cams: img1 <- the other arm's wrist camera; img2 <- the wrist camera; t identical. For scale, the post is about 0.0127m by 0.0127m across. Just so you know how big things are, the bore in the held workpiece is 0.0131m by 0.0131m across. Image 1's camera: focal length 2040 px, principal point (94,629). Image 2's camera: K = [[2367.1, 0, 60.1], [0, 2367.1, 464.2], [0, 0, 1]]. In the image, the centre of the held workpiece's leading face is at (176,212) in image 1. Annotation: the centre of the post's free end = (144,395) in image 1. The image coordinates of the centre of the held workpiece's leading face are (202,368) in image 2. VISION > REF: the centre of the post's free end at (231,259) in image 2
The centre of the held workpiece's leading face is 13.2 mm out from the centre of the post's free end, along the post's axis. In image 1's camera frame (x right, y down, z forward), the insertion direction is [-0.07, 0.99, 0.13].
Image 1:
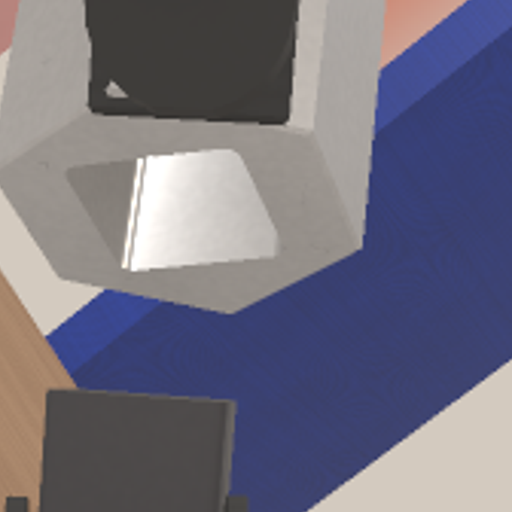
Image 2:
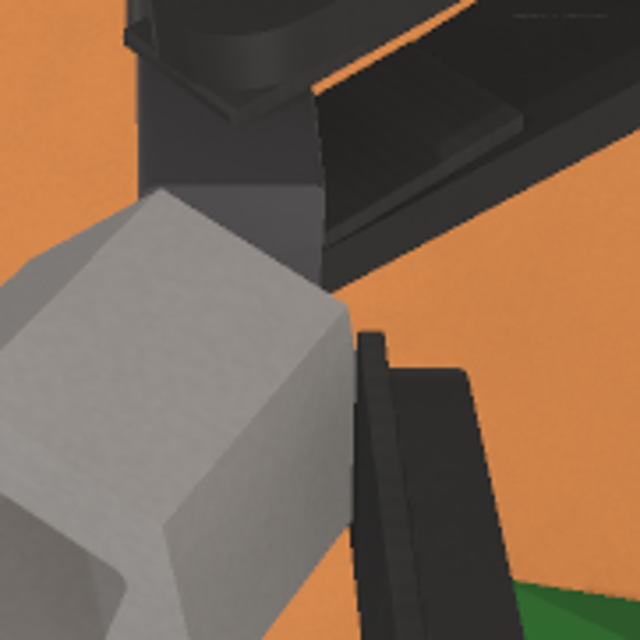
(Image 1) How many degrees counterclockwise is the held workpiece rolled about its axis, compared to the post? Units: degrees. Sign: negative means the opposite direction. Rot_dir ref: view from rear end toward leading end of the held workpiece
-16.7
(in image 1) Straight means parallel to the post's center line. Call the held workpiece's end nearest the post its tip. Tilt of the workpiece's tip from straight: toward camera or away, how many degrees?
Toward, 30.7°
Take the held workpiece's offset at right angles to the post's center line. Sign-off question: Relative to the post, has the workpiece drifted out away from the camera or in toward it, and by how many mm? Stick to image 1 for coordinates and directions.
Out away from the camera, 2 mm
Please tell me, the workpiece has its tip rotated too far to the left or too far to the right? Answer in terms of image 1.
Too far to the left.
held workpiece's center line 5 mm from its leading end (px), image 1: (184,156)
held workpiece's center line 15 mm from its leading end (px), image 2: (84,501)
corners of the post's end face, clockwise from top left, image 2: (141,186), (326,185), (316,328), (140,329)
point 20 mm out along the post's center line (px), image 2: (243,449)
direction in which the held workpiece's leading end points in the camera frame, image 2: [0.52, -0.58, 0.63]
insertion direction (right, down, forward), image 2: [0.01, -0.68, 0.74]
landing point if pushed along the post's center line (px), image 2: (196,247)
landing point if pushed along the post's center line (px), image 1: (162,395)
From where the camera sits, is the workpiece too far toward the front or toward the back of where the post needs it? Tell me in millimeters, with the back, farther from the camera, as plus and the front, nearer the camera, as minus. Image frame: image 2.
-1 mm
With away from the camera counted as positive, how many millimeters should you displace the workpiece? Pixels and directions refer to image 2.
1 mm
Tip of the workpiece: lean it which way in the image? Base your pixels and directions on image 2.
Left
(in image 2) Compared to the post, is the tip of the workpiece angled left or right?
Right.
